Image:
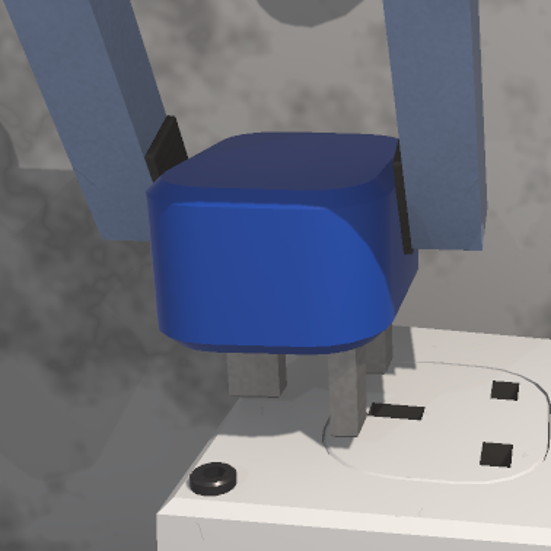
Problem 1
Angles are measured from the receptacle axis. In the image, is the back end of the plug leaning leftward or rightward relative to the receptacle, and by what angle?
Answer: Leftward, 4°
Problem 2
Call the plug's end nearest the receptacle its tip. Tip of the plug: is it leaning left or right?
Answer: Right.
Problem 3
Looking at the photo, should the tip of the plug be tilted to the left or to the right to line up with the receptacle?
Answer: To the left.
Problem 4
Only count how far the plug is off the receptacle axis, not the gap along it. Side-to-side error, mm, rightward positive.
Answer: -22 mm
